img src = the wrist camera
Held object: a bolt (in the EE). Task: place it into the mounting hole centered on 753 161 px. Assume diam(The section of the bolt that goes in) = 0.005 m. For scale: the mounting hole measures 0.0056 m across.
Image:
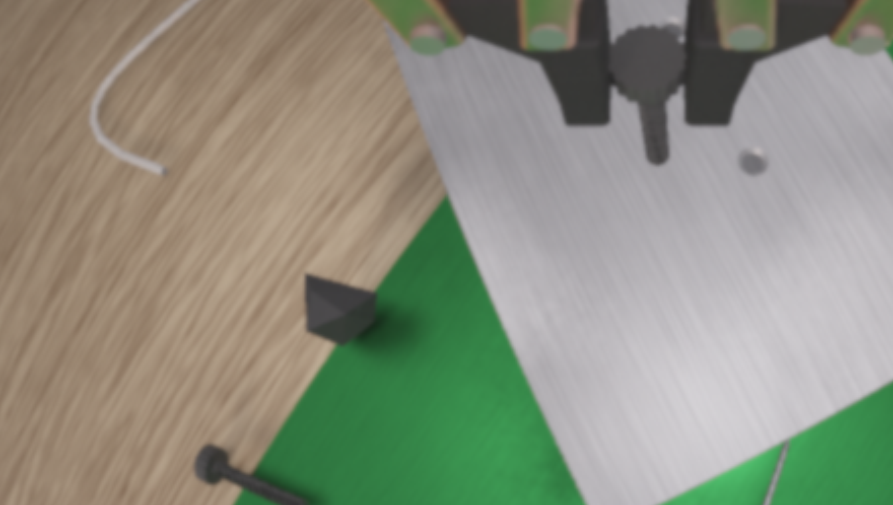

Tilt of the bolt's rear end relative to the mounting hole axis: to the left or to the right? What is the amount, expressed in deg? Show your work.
Tip at (657, 155)
30 mm back along its center line: (649, 81)
If it were straight, that would be at (658, 78)
The difference has a component of 8.2 px to the left
At about 6.24 px/mm, that's 8.2 / 6.24 = 1.3 mm
Its rear end leans asin(1.3 / 30) = 2° that way, so its tip points to the right
Answer: Left, 2 degrees
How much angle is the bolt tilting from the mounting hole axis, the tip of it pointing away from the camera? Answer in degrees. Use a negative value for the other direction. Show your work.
Tip at (657, 155)
30 mm back along its center line: (649, 81)
If it were straight, that would be at (658, 78)
The difference has a component of 3.9 px nearer to the camera
At about 5.35 px/mm, that's 3.9 / 5.35 = 0.7 mm
Its rear end leans asin(0.7 / 30) = 1° that way, so its tip points further from the camera
Answer: +1
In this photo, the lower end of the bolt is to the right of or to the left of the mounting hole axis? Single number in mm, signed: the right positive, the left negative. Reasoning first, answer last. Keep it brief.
Tip at (657, 155), mounting hole at (753, 161)
Gap along the axis ≈ 28.1 mm
Pushed straight in, it lands at (657, 203)
Its miss has a component of 86.3 px to the left
Scale that way ≈ 4.11 px/mm
Offset = 86.3 / 4.11 = 21.0 mm
Answer: -21.0
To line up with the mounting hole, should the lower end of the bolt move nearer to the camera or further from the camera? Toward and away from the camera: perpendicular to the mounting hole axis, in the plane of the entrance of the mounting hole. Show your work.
Tip at (657, 155), mounting hole at (753, 161)
Gap along the axis ≈ 28.1 mm
Pushed straight in, it lands at (657, 203)
Its miss has a component of 59.5 px nearer to the camera
Scale that way ≈ 3.78 px/mm
Offset = 59.5 / 3.78 = 15.7 mm
Answer: Further
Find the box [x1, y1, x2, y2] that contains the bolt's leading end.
[645, 144, 669, 166]
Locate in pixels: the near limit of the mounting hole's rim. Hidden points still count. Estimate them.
(751, 171)
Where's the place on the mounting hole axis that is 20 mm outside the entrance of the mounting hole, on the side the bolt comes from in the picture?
(765, 125)
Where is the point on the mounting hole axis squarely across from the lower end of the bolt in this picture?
(771, 107)
